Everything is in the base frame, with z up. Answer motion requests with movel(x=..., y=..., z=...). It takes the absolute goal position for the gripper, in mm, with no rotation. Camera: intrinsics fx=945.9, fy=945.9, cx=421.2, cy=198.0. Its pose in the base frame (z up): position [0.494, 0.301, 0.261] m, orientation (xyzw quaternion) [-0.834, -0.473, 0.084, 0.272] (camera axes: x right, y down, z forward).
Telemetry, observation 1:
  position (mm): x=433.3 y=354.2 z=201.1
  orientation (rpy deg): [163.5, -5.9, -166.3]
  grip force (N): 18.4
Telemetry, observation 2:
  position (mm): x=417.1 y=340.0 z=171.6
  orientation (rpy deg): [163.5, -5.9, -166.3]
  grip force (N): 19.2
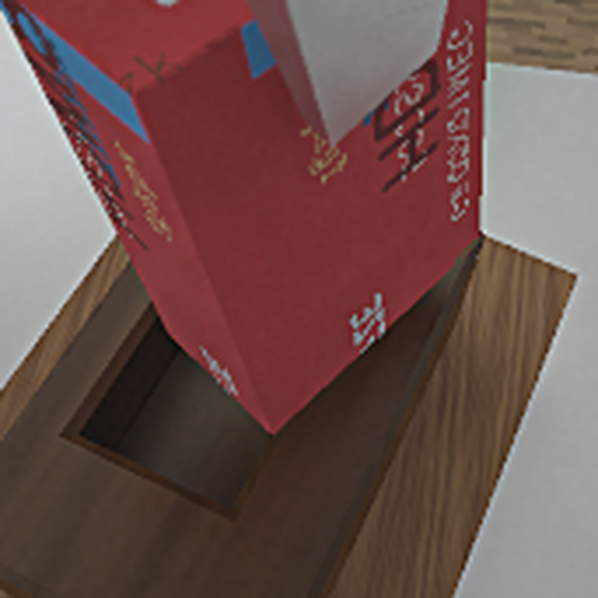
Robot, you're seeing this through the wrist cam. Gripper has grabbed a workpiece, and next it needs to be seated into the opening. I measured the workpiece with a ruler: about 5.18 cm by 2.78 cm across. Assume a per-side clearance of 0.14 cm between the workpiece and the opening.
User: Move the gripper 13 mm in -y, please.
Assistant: movel(x=417.1, y=327.0, z=171.6)
